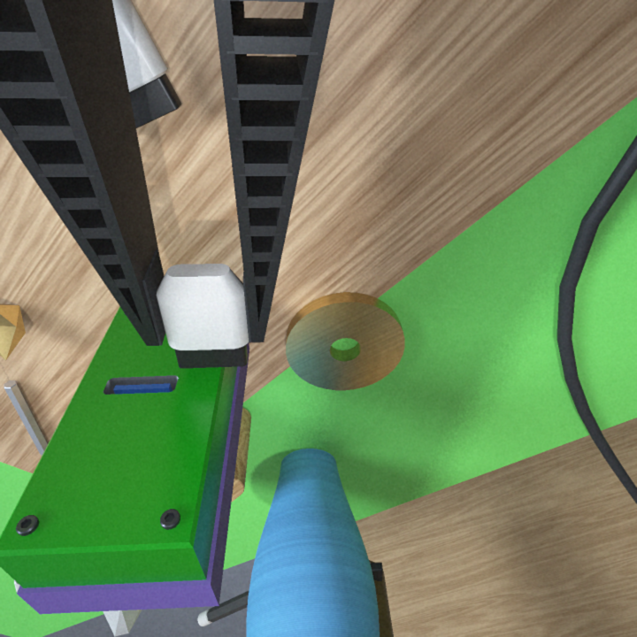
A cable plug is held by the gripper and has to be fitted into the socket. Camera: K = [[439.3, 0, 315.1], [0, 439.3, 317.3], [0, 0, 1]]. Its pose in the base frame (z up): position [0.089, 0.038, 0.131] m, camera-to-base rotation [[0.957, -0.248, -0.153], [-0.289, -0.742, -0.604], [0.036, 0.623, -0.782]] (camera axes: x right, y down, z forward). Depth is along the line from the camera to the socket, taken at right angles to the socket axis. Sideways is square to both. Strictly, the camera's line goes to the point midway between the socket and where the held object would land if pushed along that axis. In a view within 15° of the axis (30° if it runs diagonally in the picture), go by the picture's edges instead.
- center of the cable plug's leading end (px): (213, 361)
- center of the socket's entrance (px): (141, 384)
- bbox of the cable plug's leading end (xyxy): [178, 353, 247, 369]
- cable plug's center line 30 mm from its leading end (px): (198, 272)
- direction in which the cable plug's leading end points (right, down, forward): [-0.02, 0.78, 0.62]
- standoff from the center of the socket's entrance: 2 mm
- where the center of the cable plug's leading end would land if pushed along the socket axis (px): (215, 366)
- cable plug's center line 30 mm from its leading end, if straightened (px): (194, 272)
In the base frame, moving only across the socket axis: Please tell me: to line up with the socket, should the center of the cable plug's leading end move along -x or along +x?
-x
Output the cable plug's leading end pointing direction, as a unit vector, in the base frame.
[-0.31, -0.95, 0.00]
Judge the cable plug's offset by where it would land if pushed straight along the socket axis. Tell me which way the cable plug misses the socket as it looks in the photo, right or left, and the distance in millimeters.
Right, 20 millimeters
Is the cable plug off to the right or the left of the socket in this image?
The right
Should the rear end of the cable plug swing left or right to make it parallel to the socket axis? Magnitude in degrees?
left, 2 degrees
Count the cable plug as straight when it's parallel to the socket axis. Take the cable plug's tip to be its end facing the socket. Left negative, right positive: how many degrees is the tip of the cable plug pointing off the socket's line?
-2°
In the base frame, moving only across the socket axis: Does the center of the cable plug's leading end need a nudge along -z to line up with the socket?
no
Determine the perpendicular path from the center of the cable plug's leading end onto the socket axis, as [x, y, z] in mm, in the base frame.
[-18.9, 5.4, 6.1]
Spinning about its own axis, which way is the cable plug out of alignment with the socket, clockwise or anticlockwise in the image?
It's out anticlockwise.
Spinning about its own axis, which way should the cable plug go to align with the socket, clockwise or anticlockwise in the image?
It should go clockwise.
